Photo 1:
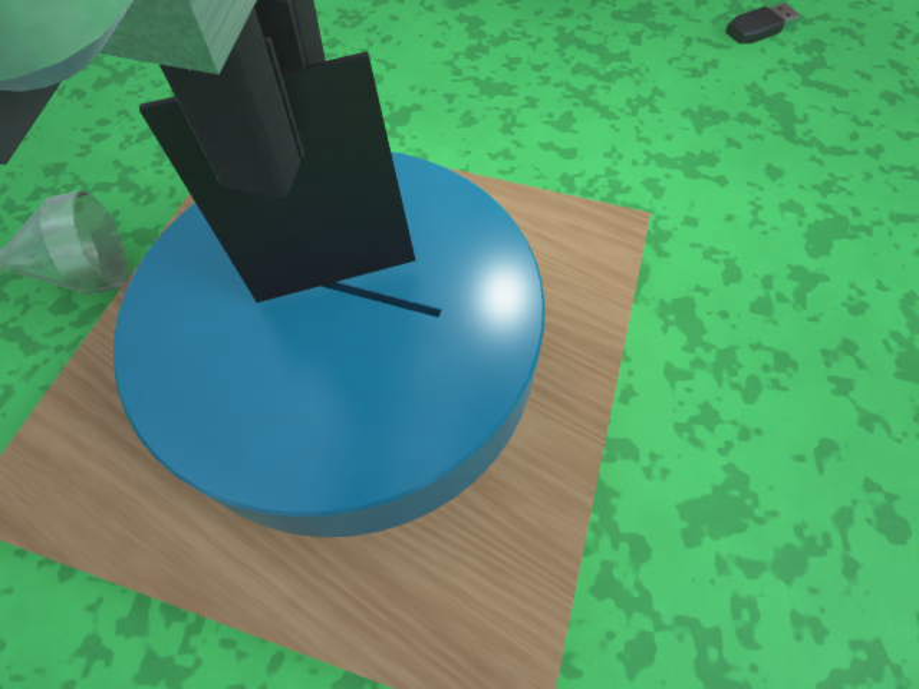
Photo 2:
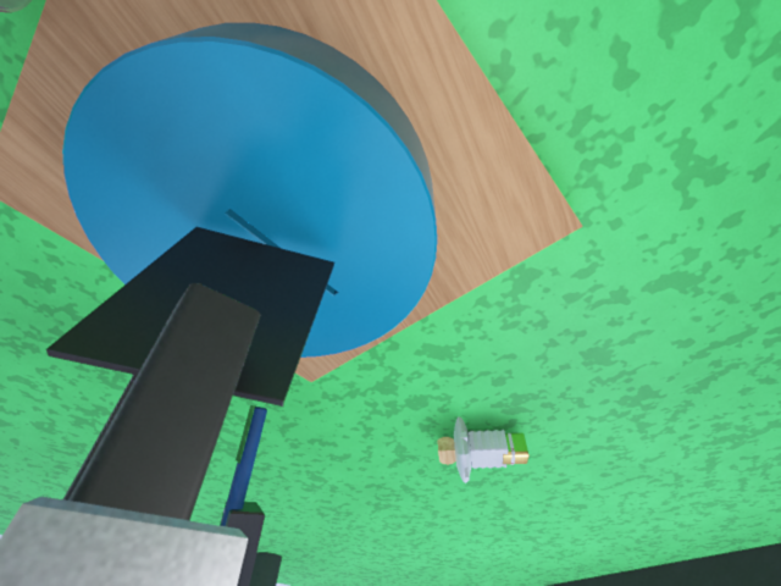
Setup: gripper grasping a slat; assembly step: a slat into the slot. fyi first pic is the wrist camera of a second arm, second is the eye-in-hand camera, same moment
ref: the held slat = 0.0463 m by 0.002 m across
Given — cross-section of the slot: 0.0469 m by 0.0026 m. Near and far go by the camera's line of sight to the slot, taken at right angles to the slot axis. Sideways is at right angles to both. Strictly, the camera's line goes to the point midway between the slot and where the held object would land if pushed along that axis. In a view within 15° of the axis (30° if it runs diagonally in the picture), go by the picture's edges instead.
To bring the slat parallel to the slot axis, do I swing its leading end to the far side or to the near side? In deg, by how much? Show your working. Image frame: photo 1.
If it were straight, the slat would be seen about 37° from end-on
It's seen about 45° from end-on
Its rear end leans 45 - 37 = 8° to the far side, so its leading end points to the near side
Answer: far side, 8 degrees
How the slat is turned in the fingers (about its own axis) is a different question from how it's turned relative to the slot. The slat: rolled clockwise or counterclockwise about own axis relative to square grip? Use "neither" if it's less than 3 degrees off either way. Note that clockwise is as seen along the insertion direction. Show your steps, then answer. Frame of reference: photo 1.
Across its leading end, its midline runs from (256, 300) to (415, 258)
Square in the fingers, that would run from (263, 272) to (414, 287)
So it's rolled about 27° counterclockwise
Answer: counterclockwise
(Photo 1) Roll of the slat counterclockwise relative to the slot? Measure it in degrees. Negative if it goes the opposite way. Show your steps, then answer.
Across its leading end, its midline runs from (256, 300) to (415, 258)
Matched to the slot, that would run from (267, 266) to (412, 293)
So it's rolled about 33° counterclockwise
Answer: 33
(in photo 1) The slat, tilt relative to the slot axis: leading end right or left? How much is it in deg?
right, 2 degrees
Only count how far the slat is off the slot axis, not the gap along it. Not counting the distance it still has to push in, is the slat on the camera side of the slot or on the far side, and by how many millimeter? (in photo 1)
On the far side, 4.9 mm.
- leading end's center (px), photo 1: (336, 279)
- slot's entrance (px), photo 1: (362, 292)
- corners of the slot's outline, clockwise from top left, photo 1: (290, 269), (441, 309), (438, 317), (286, 276)
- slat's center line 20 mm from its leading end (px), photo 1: (315, 227)
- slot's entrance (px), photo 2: (286, 256)
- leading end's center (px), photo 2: (266, 246)
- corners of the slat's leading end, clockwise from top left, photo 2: (196, 226), (335, 261), (334, 266), (196, 231)
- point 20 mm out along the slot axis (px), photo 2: (270, 294)
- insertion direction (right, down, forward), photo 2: [0.04, -0.67, 0.74]
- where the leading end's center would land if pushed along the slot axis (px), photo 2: (269, 242)
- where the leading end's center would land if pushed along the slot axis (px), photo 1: (338, 285)
